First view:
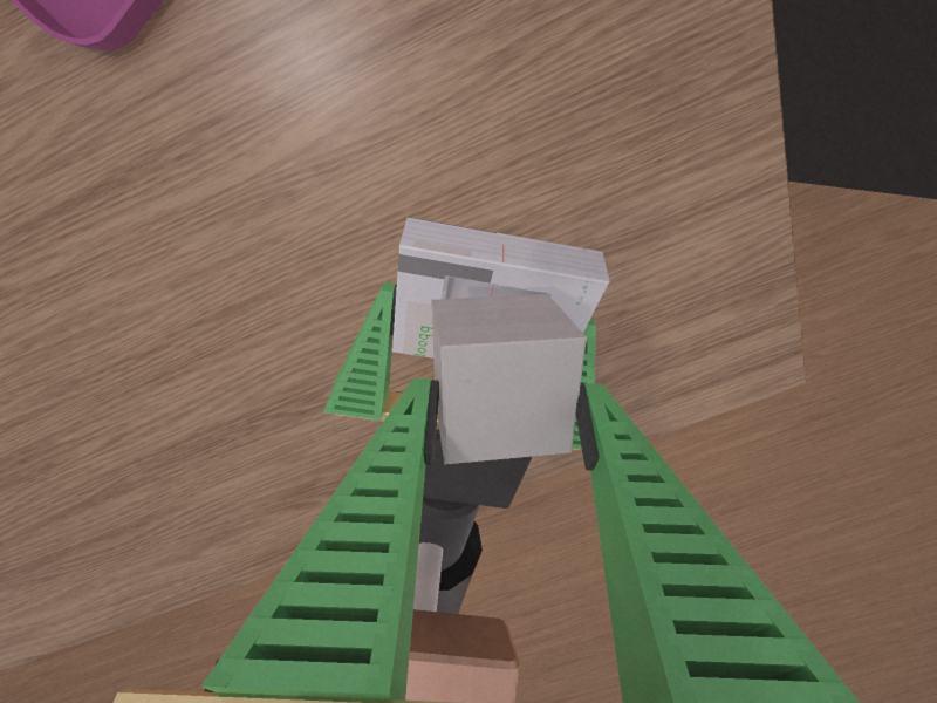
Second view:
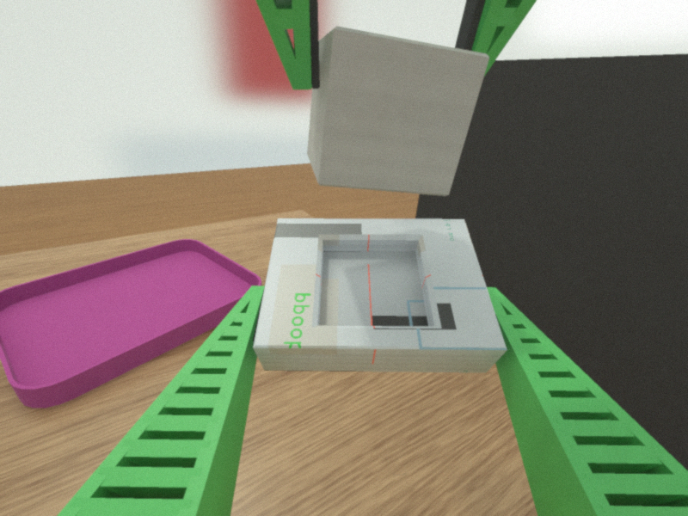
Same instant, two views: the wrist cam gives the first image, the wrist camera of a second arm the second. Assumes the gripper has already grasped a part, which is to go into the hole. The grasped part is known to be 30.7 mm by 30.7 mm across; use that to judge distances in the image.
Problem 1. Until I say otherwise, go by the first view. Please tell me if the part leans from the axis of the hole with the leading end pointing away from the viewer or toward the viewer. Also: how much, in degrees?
21° away
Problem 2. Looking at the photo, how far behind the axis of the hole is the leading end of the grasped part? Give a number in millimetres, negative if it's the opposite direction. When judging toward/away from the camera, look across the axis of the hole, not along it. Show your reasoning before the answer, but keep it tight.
The first view: leading end at [488, 348], hole at [488, 323]
The second view: leading end at [369, 173], hole at [373, 276]
Let g be the gap along the axis, d the offset away from the first view's camera, and s the offset to the right in the first view
s ≈ 0.5 mm
In the first view it looks 7.0 mm out along the axis: 0.69 g + 0.72 d = 7.0
In the second view it looks 26.6 mm out along the axis: 0.6 g - 0.76 d + 0.25 s = 26.6
Solving: g = 25.5 mm, d = -14.7 mm
Answer: -14.7
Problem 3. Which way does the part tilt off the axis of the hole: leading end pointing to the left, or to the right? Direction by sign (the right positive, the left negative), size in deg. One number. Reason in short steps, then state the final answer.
Leading end at [488, 348]
20 mm back along its center line: [504, 385]
If it were straight, that would be at [486, 407]
The difference has a component of 16.3 px to the right
At about 4.14 px/mm, that's 16.3 / 4.14 = 3.9 mm
Its tail end leans asin(3.9 / 20) = 11° that way, so its leading end points to the left
Answer: -11
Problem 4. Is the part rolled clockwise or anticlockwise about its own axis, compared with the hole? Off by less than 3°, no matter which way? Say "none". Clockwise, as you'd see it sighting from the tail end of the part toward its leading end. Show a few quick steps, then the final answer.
Across its leading end, its midline runs from [435, 352] to [540, 345]
Matched to the hole, that would run from [435, 344] to [539, 352]
So it's rolled about 9° anticlockwise
Answer: Anticlockwise
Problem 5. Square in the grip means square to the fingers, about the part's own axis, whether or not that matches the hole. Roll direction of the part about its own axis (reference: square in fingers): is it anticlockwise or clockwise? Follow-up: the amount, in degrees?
1° anticlockwise
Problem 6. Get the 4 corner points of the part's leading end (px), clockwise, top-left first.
[433, 300], [544, 295], [537, 390], [437, 397]
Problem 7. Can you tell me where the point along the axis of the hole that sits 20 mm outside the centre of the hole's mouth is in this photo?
[486, 368]
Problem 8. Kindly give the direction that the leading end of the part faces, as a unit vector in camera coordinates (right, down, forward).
[-0.13, -0.45, 0.88]
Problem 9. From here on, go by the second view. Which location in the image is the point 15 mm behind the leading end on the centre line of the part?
[380, 112]
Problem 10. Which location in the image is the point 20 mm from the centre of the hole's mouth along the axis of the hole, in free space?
[378, 228]
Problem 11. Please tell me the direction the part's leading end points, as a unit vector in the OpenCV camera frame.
[-0.13, 0.87, 0.47]
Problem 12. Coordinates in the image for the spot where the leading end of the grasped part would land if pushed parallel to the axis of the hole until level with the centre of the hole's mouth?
[364, 239]
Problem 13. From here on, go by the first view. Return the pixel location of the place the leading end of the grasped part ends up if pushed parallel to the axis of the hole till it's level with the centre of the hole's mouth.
[491, 289]
